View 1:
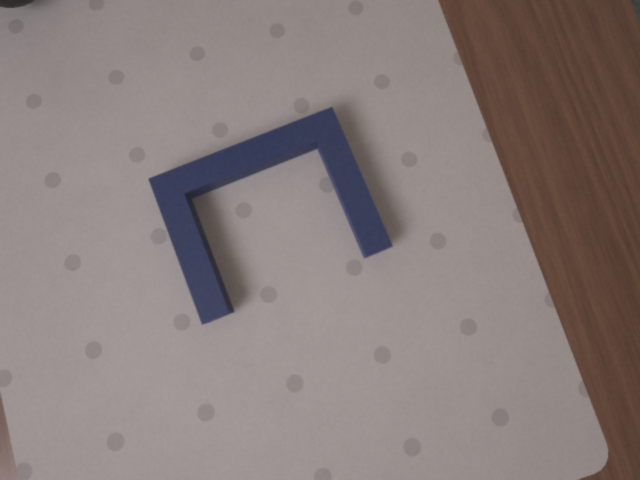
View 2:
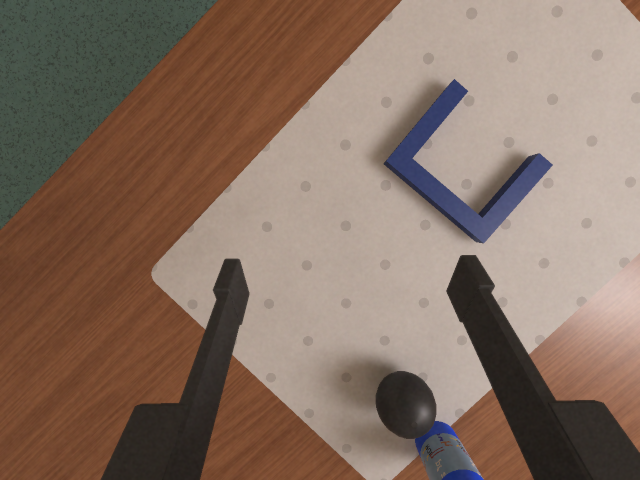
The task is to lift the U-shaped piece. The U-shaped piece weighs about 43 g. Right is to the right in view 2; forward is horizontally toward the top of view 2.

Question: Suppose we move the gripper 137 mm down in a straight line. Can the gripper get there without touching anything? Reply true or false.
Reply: false
